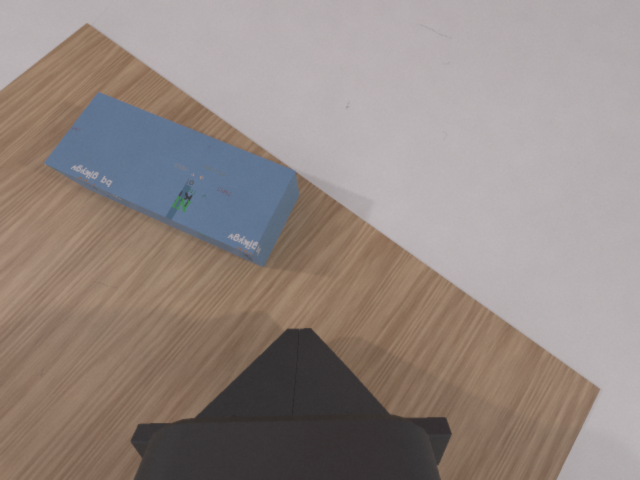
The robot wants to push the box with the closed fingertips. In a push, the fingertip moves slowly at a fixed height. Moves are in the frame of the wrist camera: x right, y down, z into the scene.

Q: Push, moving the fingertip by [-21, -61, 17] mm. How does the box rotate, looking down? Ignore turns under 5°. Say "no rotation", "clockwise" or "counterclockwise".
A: counterclockwise
